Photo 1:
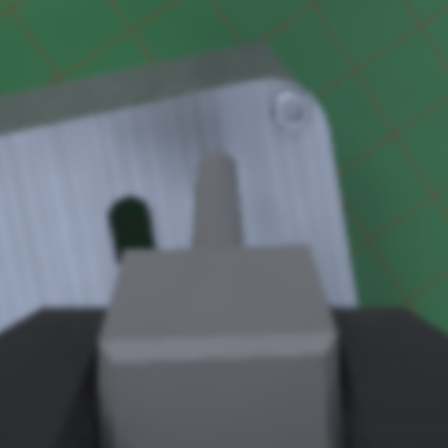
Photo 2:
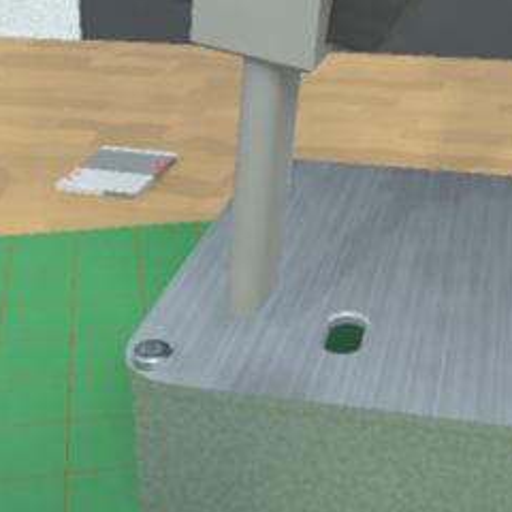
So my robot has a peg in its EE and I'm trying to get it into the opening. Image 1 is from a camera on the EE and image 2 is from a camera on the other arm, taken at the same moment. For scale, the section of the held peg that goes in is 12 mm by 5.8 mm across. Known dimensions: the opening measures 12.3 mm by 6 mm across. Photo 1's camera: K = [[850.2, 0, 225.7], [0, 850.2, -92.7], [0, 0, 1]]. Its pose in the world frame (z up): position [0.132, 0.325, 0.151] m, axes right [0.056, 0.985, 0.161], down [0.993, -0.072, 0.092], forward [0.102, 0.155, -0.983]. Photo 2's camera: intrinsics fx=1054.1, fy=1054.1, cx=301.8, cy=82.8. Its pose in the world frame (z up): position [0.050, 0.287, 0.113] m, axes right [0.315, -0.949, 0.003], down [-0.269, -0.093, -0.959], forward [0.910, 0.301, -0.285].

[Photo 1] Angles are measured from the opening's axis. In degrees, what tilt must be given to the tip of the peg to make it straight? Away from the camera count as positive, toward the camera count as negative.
-8.5°
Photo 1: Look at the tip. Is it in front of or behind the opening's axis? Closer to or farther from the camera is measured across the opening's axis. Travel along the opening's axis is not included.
In front
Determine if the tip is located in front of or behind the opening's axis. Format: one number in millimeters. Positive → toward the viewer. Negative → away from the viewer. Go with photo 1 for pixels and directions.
7.6
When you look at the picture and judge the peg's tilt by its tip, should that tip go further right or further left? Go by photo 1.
The tip should go further left.
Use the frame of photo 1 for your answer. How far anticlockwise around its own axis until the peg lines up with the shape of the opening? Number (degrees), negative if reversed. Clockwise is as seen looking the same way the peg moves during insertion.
8.7
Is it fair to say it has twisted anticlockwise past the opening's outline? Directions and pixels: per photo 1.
No
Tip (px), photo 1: (217, 194)
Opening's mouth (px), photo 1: (133, 236)
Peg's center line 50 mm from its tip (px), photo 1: (220, 383)
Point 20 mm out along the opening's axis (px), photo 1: (141, 310)
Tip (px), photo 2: (252, 292)
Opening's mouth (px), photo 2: (344, 332)
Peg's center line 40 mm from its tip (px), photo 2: (273, 52)
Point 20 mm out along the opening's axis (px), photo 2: (346, 215)
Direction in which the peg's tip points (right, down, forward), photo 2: [-0.09, 0.89, 0.44]
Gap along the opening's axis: 9.6 mm
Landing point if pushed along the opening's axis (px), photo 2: (252, 349)
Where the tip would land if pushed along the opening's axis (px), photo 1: (208, 167)
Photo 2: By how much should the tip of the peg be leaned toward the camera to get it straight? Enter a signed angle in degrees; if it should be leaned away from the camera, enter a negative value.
9.5°
